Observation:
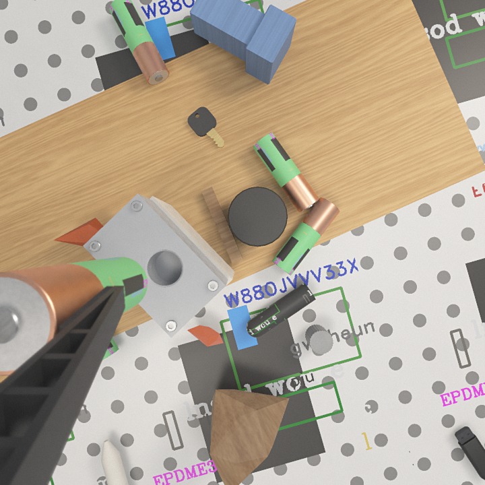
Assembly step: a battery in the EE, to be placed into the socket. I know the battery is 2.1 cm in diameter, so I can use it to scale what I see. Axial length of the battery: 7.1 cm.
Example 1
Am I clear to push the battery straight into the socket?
Yes. It's lined up and straight, so guide it straight in.
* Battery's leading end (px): [121, 283]
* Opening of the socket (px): [164, 268]
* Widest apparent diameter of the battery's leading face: 53 px
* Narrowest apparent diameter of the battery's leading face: 52 px
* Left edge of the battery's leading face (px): [95, 283]
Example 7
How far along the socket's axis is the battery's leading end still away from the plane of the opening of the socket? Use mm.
Hard to tell when looking along the axis: roughly 73 to 97 mm. A look from the side would settle it.
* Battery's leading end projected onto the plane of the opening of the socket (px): [164, 268]
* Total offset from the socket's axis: 0.1 mm
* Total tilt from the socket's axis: 0 degrees
